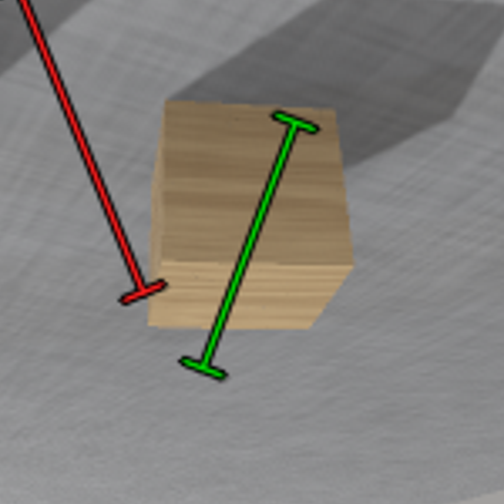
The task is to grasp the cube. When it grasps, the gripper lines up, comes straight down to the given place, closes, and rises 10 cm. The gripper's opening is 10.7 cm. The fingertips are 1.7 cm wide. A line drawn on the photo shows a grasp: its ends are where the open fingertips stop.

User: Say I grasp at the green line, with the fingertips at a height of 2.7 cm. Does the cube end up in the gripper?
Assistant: Yes
